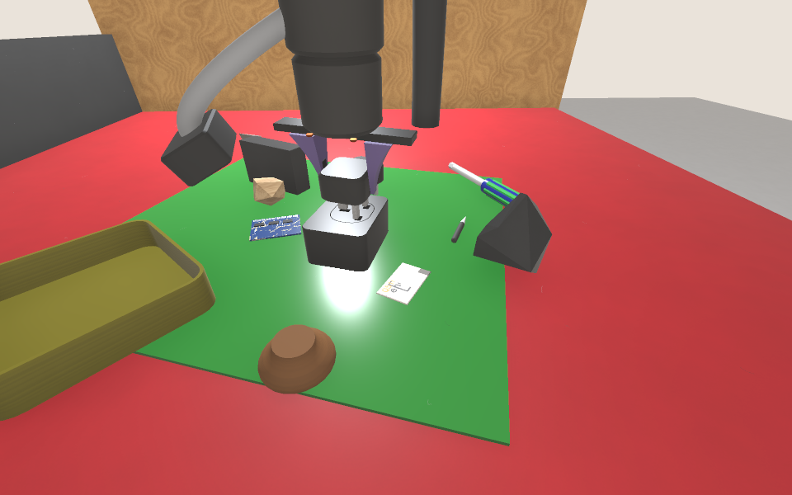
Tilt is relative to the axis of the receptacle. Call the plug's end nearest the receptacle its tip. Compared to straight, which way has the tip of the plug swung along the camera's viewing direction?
Away from the camera
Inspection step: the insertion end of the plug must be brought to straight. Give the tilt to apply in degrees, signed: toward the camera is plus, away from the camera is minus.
4°
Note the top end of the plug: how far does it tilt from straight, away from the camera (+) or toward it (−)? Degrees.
-4°
